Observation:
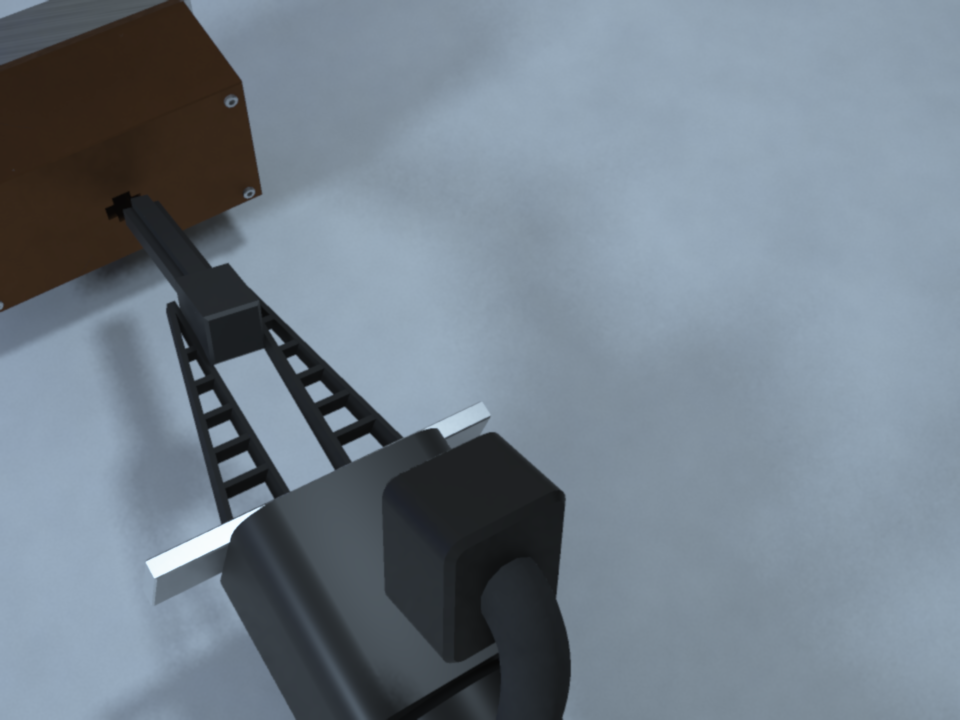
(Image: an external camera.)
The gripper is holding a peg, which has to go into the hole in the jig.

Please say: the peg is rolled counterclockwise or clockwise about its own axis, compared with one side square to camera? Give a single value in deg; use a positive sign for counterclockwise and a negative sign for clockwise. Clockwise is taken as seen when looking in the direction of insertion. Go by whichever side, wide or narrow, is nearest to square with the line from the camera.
-23
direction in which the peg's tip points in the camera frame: [-0.51, -0.50, 0.70]
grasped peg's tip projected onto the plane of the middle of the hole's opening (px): (131, 194)

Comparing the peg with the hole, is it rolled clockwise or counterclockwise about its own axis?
clockwise

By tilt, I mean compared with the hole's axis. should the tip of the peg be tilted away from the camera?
no
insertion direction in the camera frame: [-0.54, -0.72, 0.43]
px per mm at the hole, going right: 3.0

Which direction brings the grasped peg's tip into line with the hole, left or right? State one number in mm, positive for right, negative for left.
-4

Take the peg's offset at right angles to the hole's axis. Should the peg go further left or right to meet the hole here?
left
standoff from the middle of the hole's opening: 9 mm
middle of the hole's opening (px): (124, 206)
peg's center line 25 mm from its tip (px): (167, 244)
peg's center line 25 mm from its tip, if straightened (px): (174, 263)
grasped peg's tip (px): (142, 212)

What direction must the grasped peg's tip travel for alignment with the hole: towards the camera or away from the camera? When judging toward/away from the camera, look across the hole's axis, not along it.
away
